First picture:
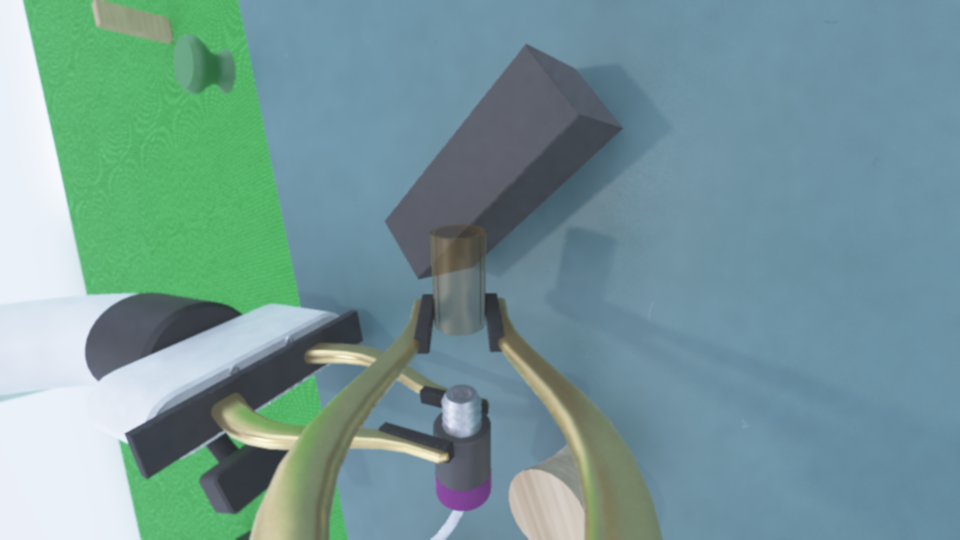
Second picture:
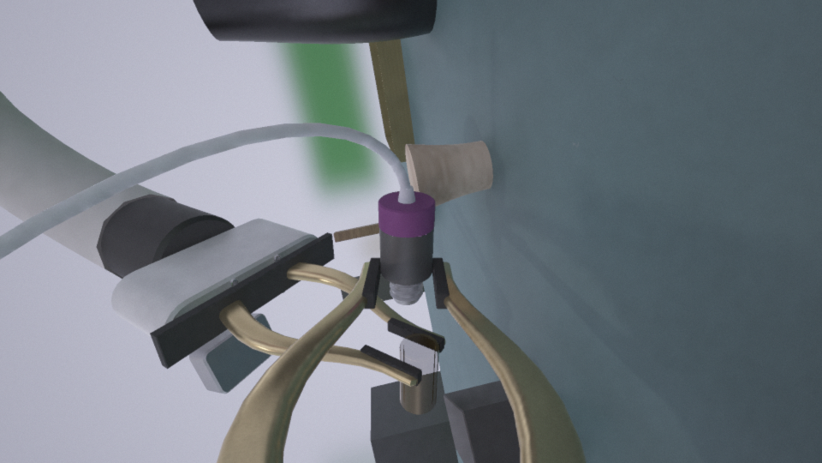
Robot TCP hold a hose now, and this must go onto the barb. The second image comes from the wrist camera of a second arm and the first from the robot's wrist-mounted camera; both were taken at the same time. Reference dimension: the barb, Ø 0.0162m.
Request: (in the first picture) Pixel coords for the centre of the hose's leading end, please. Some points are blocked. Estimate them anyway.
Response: (460, 323)

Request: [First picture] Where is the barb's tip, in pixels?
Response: (461, 393)

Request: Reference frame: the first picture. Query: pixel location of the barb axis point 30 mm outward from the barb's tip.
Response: (459, 327)

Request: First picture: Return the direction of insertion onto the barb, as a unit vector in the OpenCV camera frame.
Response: [0.00, 0.93, 0.36]

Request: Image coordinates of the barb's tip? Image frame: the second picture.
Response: (406, 297)

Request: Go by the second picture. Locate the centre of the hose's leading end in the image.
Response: (419, 346)

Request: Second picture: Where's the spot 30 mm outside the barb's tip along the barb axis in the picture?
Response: (406, 344)

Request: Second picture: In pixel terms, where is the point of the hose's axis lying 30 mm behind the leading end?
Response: (418, 388)

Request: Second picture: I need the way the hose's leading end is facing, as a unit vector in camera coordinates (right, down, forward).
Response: [0.01, -0.89, -0.45]

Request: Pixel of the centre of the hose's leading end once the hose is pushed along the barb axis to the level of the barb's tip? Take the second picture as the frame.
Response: (420, 302)

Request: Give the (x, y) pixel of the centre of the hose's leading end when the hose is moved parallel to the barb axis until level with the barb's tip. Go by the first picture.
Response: (461, 382)

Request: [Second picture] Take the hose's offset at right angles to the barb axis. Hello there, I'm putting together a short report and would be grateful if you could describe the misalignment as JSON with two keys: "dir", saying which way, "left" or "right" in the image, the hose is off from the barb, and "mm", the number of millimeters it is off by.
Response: {"dir": "right", "mm": 6.8}

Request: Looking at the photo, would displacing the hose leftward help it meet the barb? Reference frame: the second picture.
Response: Yes

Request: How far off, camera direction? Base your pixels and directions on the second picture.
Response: 3.8 mm too close to the camera.

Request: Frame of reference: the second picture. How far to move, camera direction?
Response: 3.8 mm away from the camera.
